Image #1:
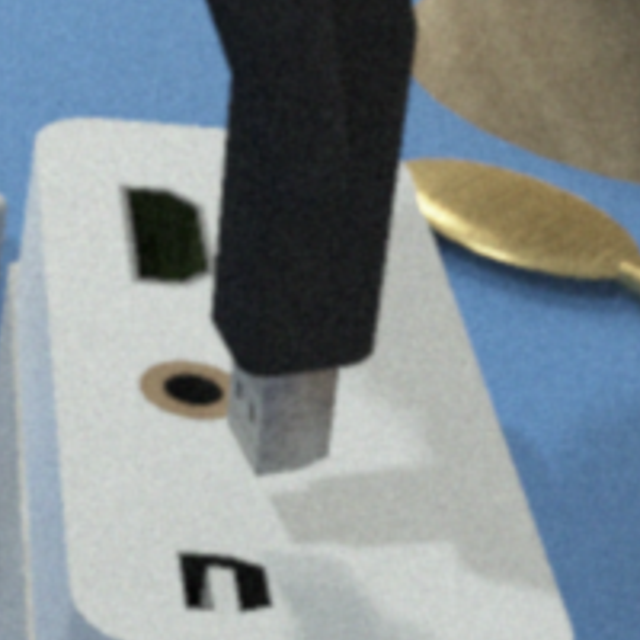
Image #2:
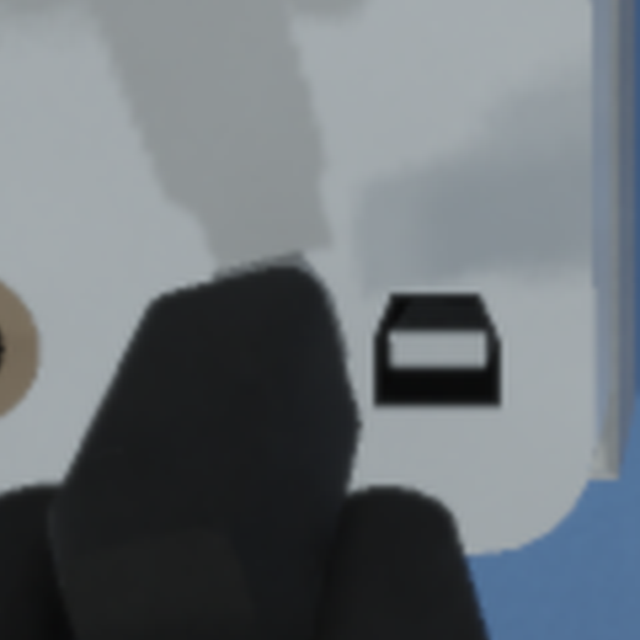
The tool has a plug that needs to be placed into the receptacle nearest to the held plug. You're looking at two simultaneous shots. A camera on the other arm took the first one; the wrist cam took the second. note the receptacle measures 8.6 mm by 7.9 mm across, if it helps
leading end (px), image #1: (279, 445)
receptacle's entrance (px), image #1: (225, 583)
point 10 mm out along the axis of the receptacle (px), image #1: (244, 492)
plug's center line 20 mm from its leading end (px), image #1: (299, 262)
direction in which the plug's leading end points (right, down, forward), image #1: [0.02, 0.78, 0.62]
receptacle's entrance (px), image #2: (436, 351)
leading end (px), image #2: (273, 313)
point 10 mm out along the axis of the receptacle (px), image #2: (417, 385)
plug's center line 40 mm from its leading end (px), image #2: (193, 553)
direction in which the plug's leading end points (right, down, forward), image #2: [-0.08, -0.30, 0.95]
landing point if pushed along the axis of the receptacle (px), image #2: (297, 286)
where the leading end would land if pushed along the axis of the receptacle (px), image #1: (261, 526)

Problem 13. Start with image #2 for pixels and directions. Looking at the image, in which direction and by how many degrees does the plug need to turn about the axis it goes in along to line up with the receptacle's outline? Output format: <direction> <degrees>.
clockwise 13

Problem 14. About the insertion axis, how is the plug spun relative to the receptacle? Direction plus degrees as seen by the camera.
CCW 13°

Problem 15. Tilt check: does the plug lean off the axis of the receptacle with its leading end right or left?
left

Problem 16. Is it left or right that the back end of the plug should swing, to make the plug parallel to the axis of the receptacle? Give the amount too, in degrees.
left, 4 degrees

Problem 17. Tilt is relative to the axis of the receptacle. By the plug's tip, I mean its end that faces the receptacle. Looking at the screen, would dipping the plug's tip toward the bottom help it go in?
Yes

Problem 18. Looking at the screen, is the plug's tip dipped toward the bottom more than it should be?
No

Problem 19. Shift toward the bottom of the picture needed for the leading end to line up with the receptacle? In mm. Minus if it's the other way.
4.5

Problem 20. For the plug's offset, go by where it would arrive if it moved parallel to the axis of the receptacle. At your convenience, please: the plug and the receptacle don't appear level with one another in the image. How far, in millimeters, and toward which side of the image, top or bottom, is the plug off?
Toward the top, 4.5 mm

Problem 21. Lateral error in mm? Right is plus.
-9.2 mm

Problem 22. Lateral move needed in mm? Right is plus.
9.2 mm
